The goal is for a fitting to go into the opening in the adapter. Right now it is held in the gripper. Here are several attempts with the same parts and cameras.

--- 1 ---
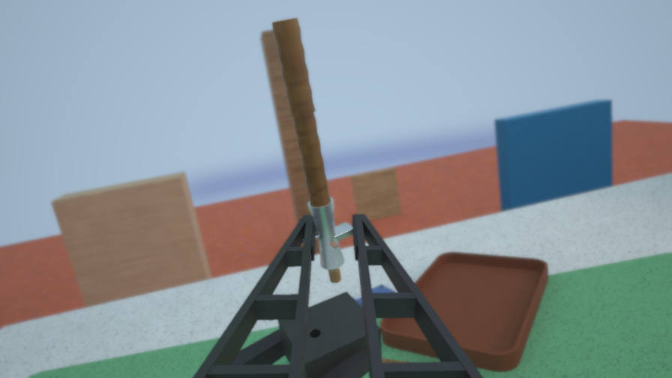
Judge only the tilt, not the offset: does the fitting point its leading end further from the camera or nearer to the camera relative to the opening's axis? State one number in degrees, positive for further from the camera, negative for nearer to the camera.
-1.5
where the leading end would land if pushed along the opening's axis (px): (340, 331)
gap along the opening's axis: 21.4 mm

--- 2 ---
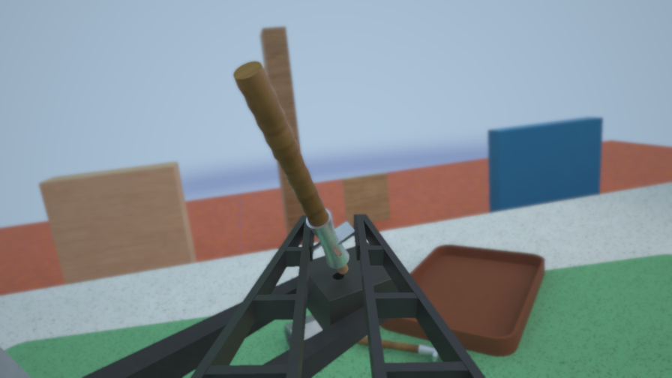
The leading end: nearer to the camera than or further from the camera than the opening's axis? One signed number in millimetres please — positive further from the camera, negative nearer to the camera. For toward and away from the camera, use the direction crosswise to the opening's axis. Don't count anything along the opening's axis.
-0.1
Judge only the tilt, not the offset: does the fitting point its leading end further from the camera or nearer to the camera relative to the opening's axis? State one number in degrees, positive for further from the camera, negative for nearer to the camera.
21.9
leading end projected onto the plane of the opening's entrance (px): (343, 276)
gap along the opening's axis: 2.7 mm

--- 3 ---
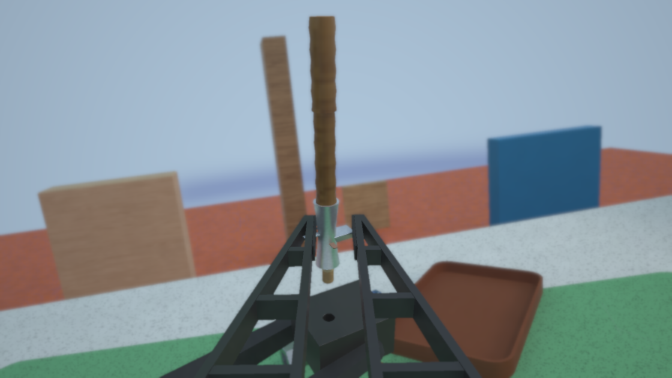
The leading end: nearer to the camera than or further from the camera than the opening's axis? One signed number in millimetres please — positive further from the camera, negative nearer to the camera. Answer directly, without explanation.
0.0
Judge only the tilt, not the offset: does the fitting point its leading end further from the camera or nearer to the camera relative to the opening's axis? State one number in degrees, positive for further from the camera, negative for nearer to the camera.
0.0
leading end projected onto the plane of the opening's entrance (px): (328, 317)
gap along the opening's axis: 14.6 mm

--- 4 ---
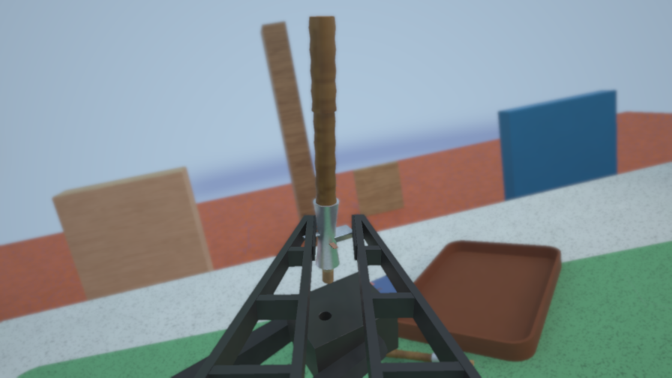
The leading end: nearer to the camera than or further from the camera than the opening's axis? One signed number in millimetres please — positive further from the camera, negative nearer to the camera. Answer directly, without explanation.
8.0
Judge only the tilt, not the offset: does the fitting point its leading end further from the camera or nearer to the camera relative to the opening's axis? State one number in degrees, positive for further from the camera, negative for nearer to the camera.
-1.6
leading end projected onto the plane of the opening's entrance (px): (329, 297)
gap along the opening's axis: 6.7 mm

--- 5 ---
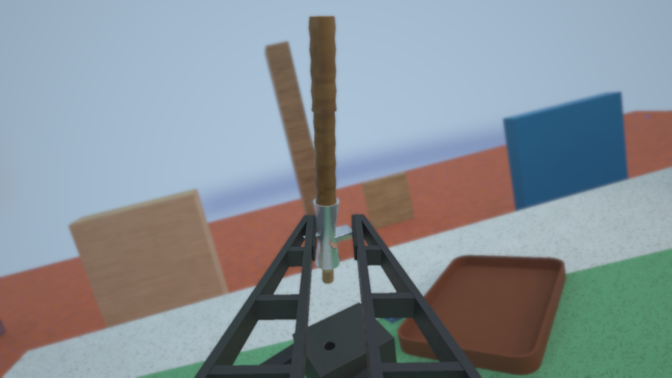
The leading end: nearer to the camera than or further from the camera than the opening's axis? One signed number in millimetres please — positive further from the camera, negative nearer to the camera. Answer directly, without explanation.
0.3
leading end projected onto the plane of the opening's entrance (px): (338, 343)
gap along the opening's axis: 26.0 mm

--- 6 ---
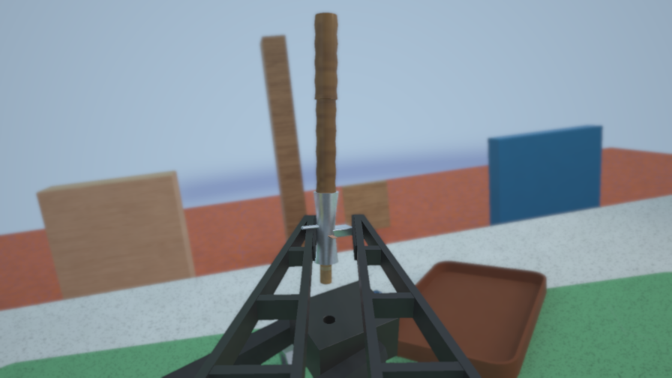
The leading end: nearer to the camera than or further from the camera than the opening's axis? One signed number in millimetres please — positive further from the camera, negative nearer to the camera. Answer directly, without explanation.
1.0
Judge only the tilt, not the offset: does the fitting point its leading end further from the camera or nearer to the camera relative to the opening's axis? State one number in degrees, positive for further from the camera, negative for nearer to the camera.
-16.4
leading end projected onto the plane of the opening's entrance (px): (326, 317)
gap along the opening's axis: 13.3 mm

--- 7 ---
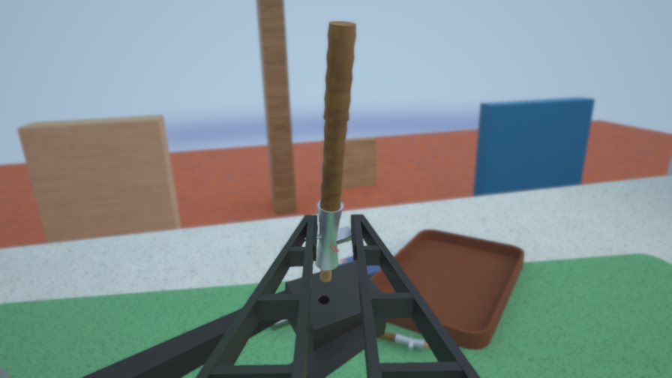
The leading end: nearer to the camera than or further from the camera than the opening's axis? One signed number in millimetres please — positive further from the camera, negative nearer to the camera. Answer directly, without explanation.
0.0
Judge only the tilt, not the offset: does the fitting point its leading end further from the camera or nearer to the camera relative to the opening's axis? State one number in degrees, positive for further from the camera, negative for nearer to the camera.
0.0
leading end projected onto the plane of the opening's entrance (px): (324, 299)
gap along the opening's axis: 9.2 mm

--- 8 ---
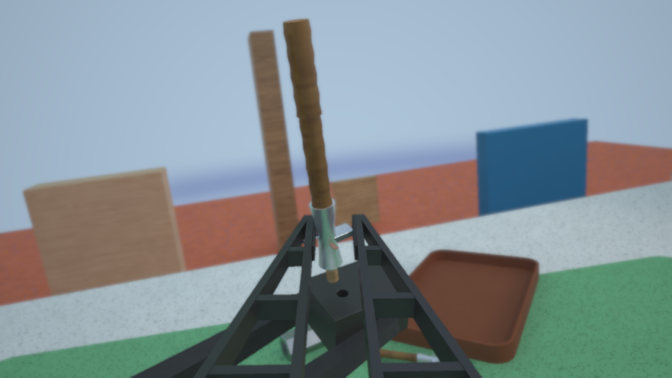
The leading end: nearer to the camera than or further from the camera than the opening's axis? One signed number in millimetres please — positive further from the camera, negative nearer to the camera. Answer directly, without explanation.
0.0
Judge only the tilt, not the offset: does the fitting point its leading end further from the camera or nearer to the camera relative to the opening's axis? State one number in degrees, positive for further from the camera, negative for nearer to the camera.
2.5
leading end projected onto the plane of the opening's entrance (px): (333, 293)
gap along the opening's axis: 5.4 mm
